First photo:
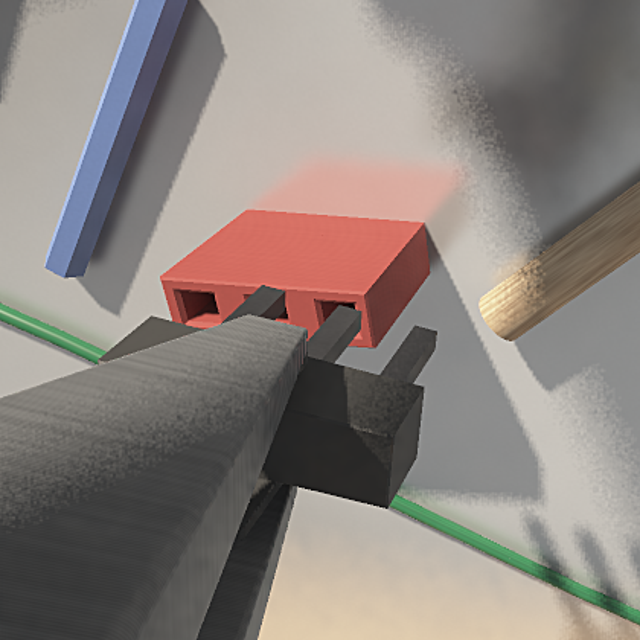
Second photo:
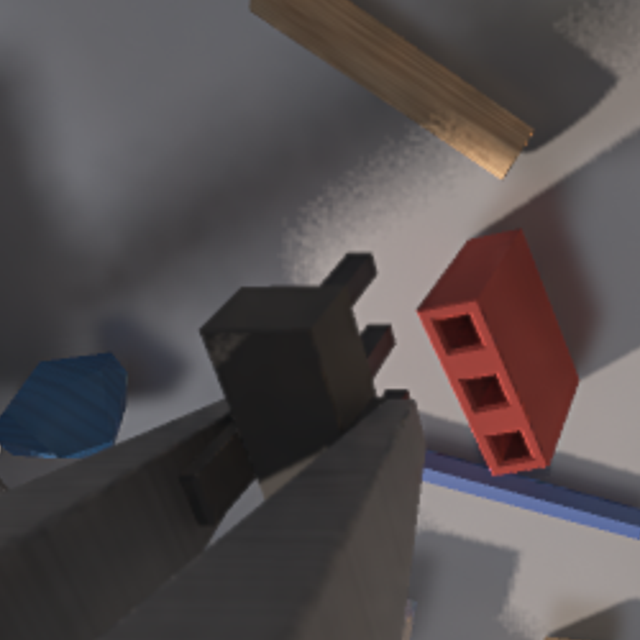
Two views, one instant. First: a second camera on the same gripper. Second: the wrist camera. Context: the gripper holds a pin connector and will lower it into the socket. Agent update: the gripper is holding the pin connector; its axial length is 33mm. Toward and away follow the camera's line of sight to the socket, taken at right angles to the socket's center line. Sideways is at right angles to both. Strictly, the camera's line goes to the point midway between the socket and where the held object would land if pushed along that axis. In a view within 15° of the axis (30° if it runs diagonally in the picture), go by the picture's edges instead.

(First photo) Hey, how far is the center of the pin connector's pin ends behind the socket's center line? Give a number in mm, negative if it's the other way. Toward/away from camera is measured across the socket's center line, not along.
-17.8

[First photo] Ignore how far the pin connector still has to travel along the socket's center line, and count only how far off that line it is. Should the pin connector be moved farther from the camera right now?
Yes

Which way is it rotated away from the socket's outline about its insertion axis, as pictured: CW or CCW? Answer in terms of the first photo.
CW

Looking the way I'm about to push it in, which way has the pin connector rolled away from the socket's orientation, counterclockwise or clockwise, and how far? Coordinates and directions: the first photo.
Clockwise, 11.9°.

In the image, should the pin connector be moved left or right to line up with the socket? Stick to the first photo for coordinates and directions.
Left
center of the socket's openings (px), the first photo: x=268, y=314
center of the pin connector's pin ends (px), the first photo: x=350, y=317
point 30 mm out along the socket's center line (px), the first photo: x=174, y=410
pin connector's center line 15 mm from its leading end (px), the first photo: x=308, y=367
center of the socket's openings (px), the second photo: x=485, y=393
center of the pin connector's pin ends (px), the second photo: x=381, y=333
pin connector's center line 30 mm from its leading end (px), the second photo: x=306, y=445
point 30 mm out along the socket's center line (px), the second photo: x=432, y=497
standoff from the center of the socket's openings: 10.7 mm
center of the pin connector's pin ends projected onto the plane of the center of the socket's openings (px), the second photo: x=405, y=303
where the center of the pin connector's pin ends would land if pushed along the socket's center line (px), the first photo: x=374, y=288
